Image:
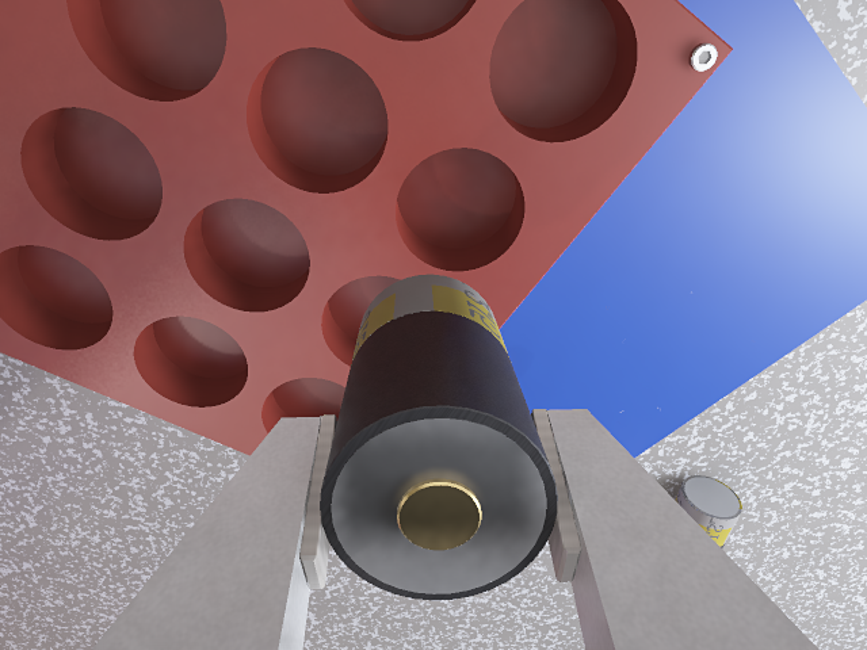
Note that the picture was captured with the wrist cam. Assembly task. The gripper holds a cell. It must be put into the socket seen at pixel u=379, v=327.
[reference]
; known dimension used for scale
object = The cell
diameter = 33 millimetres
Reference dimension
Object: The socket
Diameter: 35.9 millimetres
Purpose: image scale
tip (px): (428, 340)
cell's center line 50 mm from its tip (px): (436, 465)
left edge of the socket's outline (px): (321, 325)
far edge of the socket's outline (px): (379, 373)
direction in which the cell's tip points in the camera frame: [-0.01, -0.36, 0.93]
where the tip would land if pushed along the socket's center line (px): (425, 270)
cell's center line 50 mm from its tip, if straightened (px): (436, 509)
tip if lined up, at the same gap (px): (372, 405)
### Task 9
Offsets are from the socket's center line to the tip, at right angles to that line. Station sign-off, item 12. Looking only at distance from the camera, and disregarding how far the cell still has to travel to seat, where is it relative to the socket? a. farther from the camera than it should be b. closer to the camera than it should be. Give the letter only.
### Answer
b
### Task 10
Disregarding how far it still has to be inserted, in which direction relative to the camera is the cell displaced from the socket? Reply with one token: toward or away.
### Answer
toward
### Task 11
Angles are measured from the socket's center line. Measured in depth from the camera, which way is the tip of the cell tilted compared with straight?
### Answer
Away from the camera
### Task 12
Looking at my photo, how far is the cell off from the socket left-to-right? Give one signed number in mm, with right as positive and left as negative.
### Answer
+13 mm
